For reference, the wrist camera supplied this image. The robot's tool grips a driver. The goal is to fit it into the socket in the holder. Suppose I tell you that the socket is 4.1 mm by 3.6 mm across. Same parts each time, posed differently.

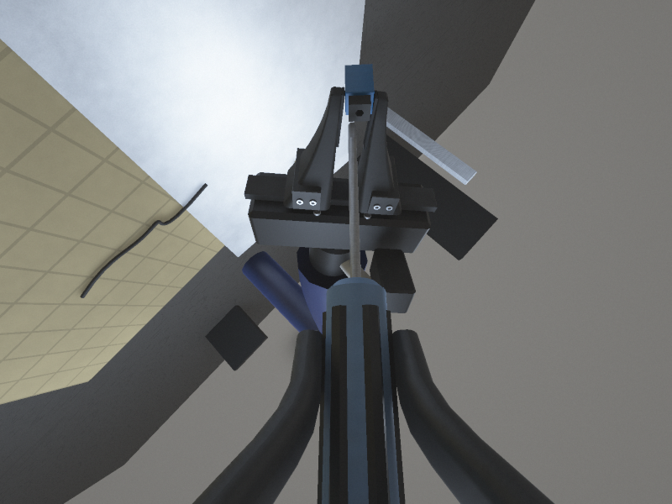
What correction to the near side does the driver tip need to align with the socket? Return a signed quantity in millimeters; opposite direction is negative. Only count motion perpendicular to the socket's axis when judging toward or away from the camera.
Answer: 3.7
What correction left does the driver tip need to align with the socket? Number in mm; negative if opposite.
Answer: -3.7
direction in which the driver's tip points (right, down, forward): [0.01, -0.90, 0.43]

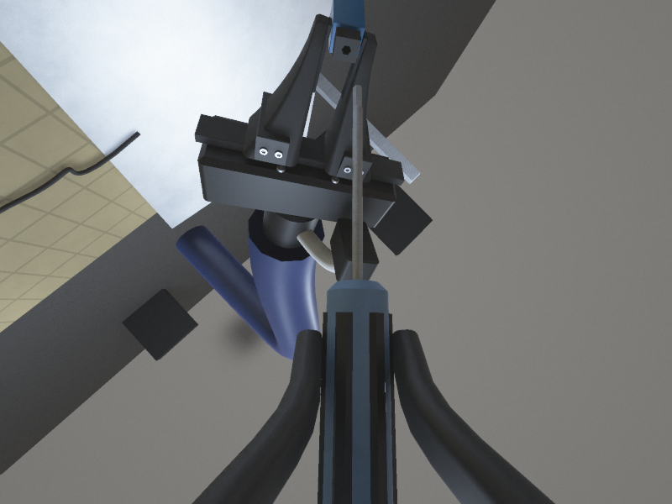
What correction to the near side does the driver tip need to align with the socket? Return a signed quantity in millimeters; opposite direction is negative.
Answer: 3.4
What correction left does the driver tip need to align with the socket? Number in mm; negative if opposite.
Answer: 4.2
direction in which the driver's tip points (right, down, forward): [0.02, -0.97, 0.24]

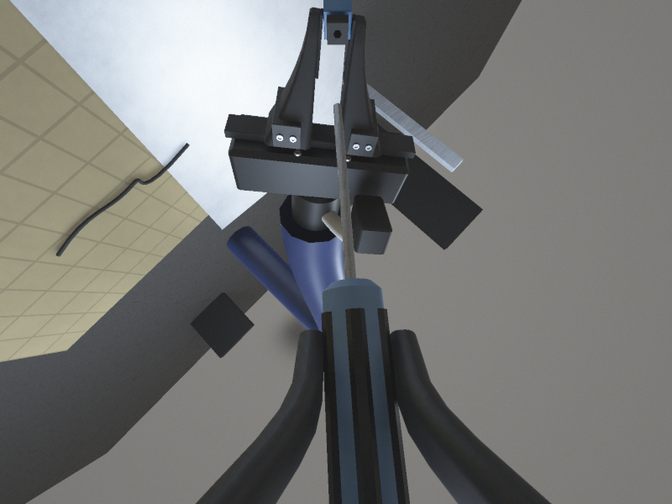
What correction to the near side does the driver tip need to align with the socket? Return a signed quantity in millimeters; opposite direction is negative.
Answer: 4.0
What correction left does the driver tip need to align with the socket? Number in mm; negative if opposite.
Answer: -0.2
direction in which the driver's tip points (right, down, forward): [-0.06, -0.94, 0.33]

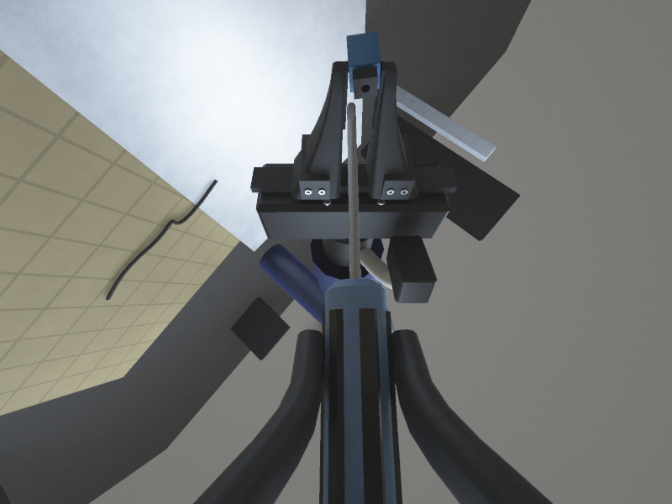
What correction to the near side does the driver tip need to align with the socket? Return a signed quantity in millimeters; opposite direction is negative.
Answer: 5.1
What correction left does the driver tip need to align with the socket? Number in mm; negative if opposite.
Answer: -6.6
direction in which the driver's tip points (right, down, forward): [0.00, -0.95, 0.33]

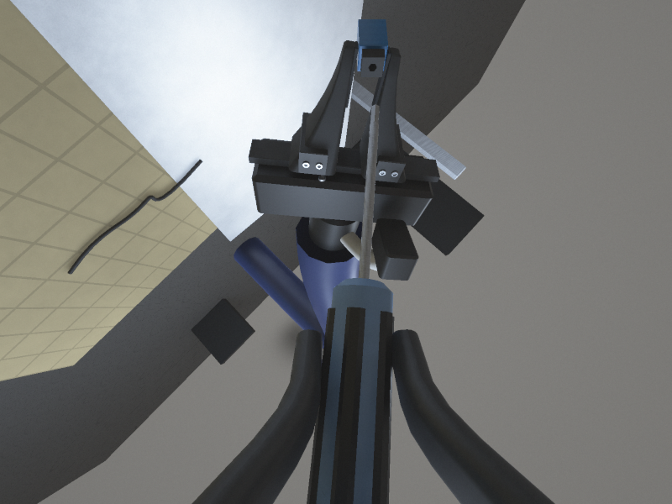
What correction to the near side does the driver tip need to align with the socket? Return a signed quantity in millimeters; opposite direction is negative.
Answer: 1.0
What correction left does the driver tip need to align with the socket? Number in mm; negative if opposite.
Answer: 0.2
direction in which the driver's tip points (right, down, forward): [0.10, -0.94, 0.33]

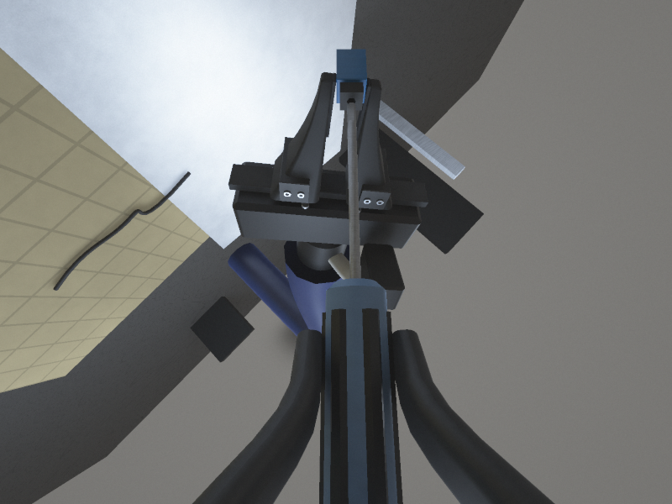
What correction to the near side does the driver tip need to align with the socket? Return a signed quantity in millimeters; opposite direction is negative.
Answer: 0.0
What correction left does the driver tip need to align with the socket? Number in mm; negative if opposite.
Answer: 0.0
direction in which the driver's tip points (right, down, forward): [0.00, -0.95, 0.33]

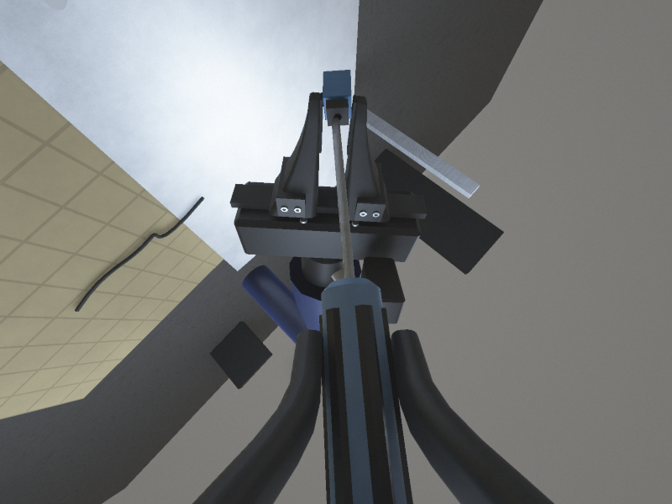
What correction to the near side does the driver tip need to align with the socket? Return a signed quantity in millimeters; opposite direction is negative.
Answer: 1.4
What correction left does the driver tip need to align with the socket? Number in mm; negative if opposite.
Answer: -1.1
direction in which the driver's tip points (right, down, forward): [-0.07, -0.91, 0.40]

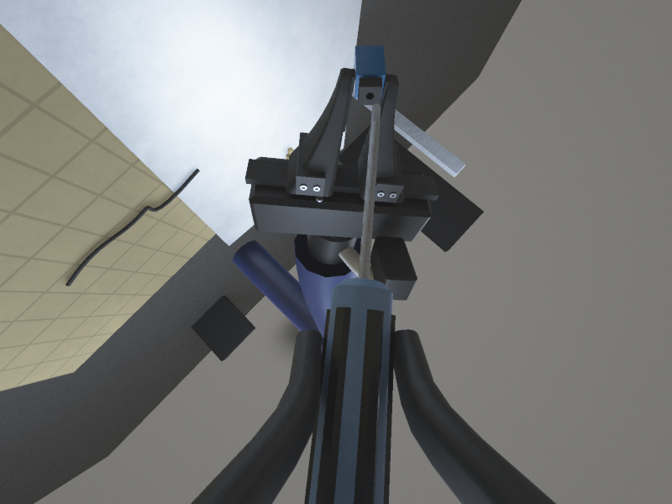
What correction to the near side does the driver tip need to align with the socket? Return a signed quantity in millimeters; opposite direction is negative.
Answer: -2.1
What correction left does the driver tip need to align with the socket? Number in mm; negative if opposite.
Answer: 2.6
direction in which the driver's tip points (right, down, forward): [0.11, -0.94, 0.33]
